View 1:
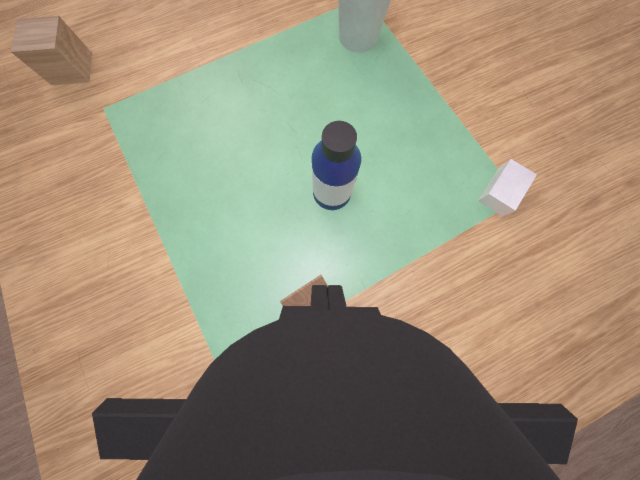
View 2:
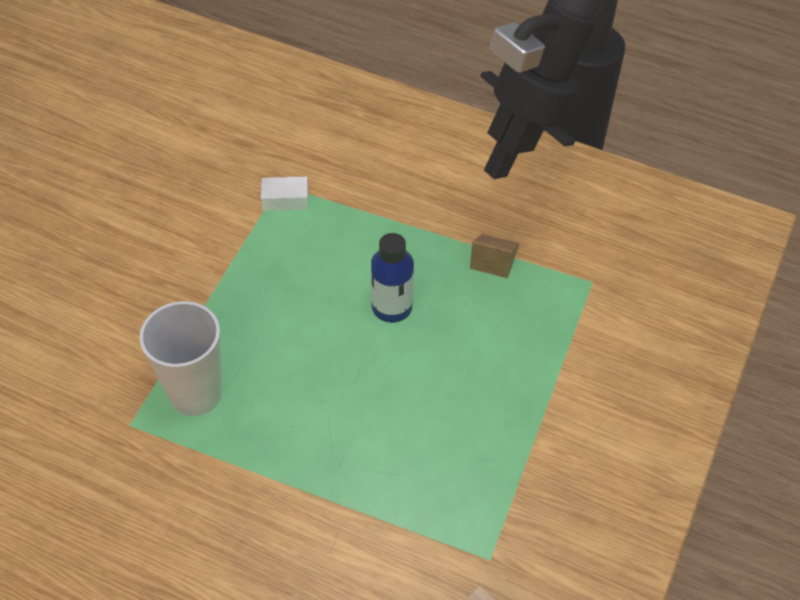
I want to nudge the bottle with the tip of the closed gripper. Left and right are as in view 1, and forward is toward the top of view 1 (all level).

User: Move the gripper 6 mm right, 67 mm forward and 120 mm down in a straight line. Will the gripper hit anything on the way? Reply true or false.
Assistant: false
